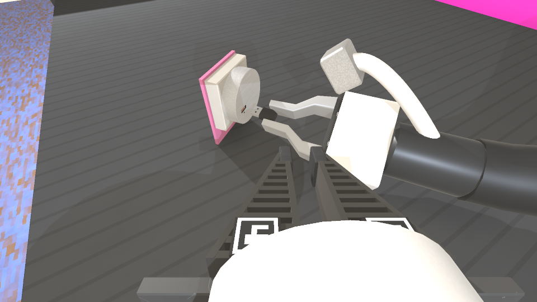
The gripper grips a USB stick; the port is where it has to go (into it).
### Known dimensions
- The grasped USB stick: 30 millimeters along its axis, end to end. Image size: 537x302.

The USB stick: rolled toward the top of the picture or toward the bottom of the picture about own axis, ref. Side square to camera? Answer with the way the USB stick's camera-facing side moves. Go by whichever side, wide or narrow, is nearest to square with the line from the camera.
Up
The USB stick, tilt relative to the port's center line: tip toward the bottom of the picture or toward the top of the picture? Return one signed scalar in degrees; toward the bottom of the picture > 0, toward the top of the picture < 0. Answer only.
-3
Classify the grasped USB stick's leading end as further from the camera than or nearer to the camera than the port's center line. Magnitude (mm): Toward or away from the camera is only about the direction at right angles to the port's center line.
Hard to tell from this view: probably between 7.0 mm nearer and 6.0 mm further. A closer look or another angle would help.
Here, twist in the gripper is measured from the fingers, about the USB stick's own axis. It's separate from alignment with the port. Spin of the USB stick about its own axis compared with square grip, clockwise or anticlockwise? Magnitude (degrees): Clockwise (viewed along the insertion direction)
Can't tell exactly from this view: somewhere between 50° clockwise and 4° clockwise. I'd look again from closer, or from another side.
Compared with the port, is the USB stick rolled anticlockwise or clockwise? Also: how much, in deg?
Hard to tell from this view: somewhere between 25° clockwise and 21° anticlockwise. A closer look or another angle would help.
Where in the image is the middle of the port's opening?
x=243, y=109
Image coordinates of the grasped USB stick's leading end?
x=252, y=110
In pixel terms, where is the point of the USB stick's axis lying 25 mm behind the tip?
x=271, y=116
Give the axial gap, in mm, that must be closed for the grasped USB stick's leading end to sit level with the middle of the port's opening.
10.1 mm
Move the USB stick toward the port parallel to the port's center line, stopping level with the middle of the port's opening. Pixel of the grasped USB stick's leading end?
x=245, y=108
